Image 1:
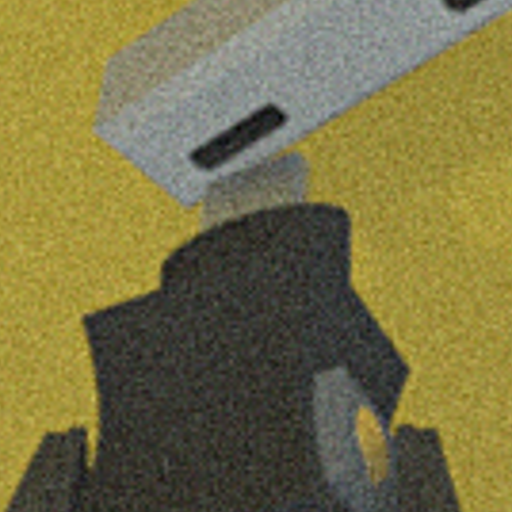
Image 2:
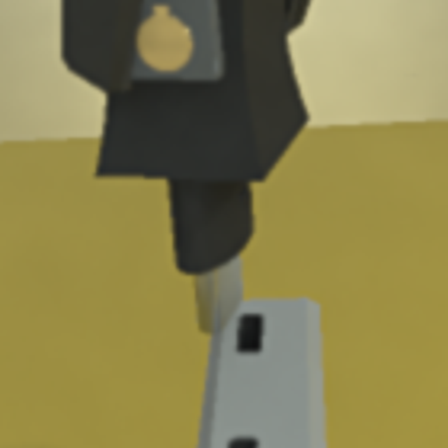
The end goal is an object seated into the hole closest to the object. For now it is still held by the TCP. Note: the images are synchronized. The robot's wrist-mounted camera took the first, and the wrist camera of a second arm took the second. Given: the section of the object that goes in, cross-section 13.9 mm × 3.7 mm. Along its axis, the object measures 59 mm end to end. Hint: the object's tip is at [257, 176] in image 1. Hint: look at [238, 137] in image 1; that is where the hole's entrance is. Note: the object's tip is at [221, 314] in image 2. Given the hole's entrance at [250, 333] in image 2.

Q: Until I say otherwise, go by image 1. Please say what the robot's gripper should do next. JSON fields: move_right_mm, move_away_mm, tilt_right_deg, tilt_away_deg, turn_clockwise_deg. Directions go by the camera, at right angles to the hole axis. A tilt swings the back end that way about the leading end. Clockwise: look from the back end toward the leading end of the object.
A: {"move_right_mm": -2.7, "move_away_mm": -3.2, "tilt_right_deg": -1, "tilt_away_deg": -1, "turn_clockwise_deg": -13}
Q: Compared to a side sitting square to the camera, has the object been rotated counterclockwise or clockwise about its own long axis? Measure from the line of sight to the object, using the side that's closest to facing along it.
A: Counterclockwise
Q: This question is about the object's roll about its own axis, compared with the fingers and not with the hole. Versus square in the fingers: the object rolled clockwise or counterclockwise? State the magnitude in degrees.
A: Counterclockwise, 26 deg
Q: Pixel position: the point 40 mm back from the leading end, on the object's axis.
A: [243, 443]
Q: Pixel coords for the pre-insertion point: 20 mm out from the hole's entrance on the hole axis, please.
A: [227, 255]
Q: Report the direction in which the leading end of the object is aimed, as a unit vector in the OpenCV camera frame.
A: [-0.02, -0.65, 0.76]
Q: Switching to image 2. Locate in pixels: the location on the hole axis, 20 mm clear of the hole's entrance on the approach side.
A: [243, 208]
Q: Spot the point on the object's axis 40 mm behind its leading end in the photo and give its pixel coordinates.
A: [200, 53]
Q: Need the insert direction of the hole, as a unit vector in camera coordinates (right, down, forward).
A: [0.02, 0.92, 0.40]
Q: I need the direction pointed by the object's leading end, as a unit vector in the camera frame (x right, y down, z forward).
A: [0.04, 0.91, 0.40]
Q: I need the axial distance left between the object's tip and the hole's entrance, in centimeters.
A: 0.3 cm
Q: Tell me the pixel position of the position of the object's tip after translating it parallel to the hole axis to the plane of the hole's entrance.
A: [222, 332]
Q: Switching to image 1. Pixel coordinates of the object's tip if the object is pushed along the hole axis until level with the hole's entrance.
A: [258, 159]
